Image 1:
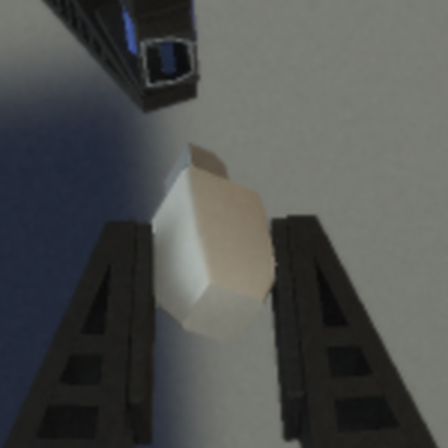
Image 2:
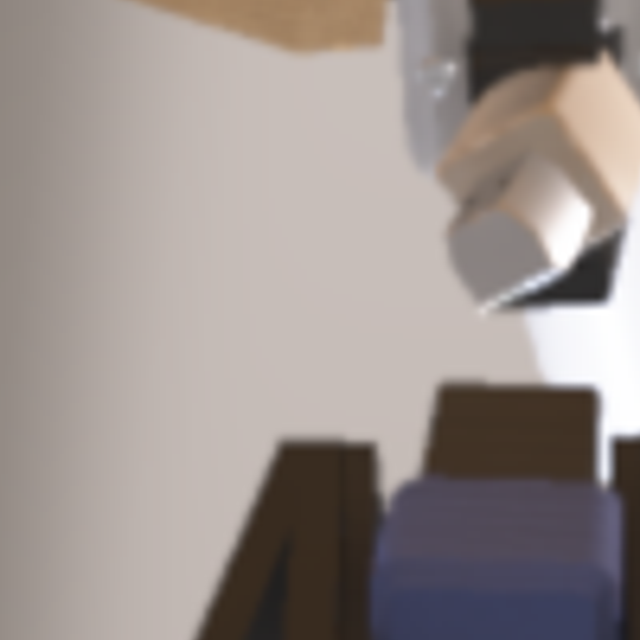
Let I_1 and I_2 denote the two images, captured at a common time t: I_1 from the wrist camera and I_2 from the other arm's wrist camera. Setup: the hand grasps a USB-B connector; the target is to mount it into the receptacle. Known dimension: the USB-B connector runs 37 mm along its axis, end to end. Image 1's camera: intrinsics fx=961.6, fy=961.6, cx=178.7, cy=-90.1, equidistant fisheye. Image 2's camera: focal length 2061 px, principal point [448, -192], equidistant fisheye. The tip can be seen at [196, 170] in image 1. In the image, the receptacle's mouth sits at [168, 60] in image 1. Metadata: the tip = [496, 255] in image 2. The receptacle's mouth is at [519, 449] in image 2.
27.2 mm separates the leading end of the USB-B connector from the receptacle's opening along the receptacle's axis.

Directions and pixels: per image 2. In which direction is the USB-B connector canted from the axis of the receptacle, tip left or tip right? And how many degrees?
left, 9.1°
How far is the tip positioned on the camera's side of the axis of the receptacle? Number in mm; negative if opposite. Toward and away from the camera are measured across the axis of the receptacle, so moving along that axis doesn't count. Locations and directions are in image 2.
0.6
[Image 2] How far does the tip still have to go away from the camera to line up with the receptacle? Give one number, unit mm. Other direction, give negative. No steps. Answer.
0.6
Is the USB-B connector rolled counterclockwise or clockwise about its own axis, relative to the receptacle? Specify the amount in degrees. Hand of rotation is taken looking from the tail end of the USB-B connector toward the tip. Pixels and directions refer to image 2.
clockwise, 33.9°
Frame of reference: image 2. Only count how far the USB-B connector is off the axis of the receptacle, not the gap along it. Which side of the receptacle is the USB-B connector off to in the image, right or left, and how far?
Left, 3.6 mm
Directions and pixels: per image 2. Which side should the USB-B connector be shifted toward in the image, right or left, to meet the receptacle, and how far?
Right, 3.6 mm
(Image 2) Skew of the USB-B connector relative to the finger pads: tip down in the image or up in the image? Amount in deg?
down, 5.0°
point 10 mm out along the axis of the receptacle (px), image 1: [175, 92]
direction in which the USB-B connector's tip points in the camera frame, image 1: [-0.07, -0.26, 0.96]
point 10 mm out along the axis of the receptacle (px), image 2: [528, 376]
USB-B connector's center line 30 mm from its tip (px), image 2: [569, 122]
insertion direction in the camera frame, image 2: [-0.09, 0.25, -0.96]
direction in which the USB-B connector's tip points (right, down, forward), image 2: [-0.25, 0.21, -0.95]
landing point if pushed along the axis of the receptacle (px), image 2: [467, 434]
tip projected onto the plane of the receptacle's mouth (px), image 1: [176, 76]
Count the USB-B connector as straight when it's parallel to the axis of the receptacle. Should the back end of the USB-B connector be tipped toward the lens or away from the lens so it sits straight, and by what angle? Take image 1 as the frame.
Away from the lens, 9.1°
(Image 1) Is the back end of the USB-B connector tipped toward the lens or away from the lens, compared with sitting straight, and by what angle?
Toward the lens, 9.1°
